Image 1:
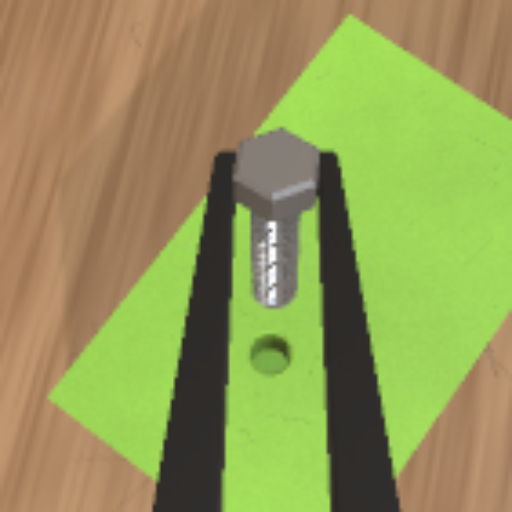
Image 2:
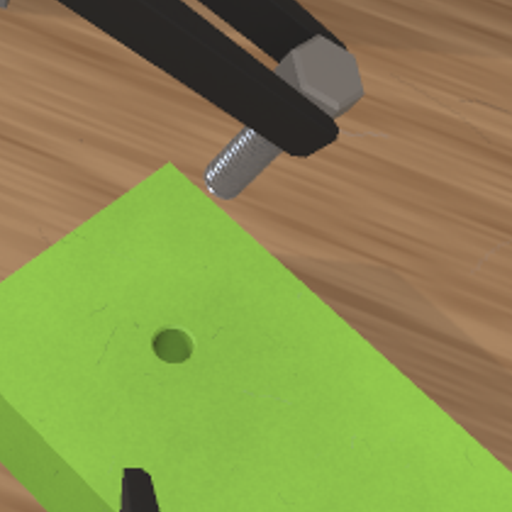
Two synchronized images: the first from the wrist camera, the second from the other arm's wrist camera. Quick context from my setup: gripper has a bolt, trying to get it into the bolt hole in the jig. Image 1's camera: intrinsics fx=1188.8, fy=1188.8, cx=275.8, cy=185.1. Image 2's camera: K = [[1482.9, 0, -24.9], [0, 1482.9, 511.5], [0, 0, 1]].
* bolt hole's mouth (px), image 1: x=269, y=352
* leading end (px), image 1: x=274, y=290
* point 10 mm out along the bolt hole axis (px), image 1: x=269, y=341
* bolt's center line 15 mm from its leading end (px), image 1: x=275, y=222
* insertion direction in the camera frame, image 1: [-0.01, 0.31, 0.95]
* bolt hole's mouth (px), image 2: x=174, y=343
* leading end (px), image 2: x=221, y=181
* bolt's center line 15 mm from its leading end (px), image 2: x=279, y=122
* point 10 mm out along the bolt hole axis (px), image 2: x=182, y=311
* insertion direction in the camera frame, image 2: [-0.02, 0.42, 0.91]
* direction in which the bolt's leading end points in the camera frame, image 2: [-0.35, 0.31, 0.88]
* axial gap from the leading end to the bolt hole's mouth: 44.0 mm
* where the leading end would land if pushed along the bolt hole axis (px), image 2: x=176, y=347
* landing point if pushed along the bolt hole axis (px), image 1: x=273, y=349

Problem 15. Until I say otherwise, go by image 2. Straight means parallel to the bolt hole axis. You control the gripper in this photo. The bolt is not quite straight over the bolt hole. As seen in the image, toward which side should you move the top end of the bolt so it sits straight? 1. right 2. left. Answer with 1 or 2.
2

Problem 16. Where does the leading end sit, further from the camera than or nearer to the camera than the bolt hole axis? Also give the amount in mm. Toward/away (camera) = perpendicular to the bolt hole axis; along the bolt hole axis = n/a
nearer, 0.5 mm

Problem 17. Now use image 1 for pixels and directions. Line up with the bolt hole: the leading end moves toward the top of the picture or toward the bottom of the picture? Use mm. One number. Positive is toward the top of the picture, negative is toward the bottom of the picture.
-0.5
